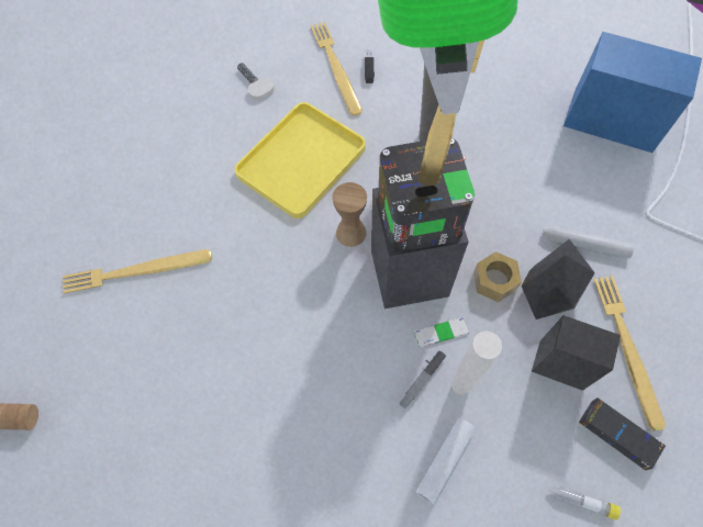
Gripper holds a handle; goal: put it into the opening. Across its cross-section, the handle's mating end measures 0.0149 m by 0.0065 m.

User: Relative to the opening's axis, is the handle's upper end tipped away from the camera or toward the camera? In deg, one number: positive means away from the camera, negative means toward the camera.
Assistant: 1

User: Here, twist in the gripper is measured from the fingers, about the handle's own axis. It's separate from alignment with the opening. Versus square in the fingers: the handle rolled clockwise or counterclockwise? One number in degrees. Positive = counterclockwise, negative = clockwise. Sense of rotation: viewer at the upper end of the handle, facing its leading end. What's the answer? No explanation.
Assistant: 0

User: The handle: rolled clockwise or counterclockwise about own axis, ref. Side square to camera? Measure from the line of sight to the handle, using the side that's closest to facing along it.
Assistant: counterclockwise

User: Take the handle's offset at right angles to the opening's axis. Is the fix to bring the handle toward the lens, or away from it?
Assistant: Toward the lens, 2.1 mm.

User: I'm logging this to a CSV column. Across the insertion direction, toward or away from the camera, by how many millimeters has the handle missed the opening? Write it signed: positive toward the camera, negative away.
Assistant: -2.1

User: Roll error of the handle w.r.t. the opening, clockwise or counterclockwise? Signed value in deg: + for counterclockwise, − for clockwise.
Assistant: -12

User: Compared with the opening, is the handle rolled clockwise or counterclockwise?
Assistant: clockwise
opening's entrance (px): [426, 191]
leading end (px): [428, 183]
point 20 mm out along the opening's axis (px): [429, 175]
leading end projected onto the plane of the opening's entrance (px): [427, 188]
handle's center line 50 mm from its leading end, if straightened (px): [435, 139]
